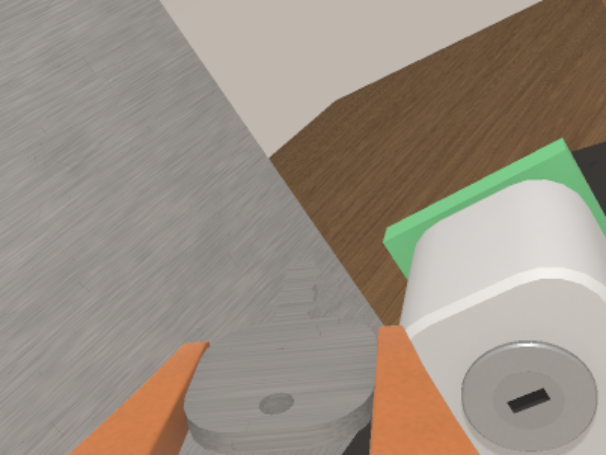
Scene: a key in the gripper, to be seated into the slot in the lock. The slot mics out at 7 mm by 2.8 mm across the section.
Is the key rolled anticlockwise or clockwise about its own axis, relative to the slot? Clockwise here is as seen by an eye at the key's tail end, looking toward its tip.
Clockwise
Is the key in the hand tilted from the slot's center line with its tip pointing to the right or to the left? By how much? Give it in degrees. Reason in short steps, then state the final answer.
Tip at [309, 265]
30 mm back along its center line: [286, 374]
If it were straight, that would be at [258, 377]
The difference has a component of 28.2 px to the right
At about 7.95 px/mm, that's 28.2 / 7.95 = 3.5 mm
Its tail end leans asin(3.5 / 30) = 7° that way, so its tip points to the left
=> 7° left
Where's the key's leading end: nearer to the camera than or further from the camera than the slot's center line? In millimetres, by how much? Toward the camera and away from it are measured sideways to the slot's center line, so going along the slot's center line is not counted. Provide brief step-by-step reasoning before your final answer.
Tip at [309, 265], slot at [528, 400]
Gap along the axis ≈ 4.1 mm
Pushed straight in, it lands at [314, 253]
Its miss has a component of 113.5 px nearer to the camera
Scale that way ≈ 5.0 px/mm
Offset = 113.5 / 5.0 = 22.7 mm
=> 22.7 mm nearer
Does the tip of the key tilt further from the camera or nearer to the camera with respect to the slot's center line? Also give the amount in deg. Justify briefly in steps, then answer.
Tip at [309, 265]
30 mm back along its center line: [286, 374]
If it were straight, that would be at [258, 377]
The difference has a component of 6.2 px nearer to the camera
At about 6.54 px/mm, that's 6.2 / 6.54 = 0.9 mm
Its tail end leans asin(0.9 / 30) = 2° that way, so its tip points further from the camera
=> 2° further
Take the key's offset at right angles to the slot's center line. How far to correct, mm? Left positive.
-39.1 mm
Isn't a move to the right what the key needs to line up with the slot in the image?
Yes
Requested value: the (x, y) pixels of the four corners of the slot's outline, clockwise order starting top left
[506, 402], [543, 387], [551, 399], [514, 413]
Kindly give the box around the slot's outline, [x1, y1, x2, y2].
[506, 387, 551, 413]
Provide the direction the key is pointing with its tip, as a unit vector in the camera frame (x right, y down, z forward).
[0.03, -0.41, 0.91]
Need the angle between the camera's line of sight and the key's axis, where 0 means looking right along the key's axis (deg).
27
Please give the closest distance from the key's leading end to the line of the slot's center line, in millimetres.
45.2
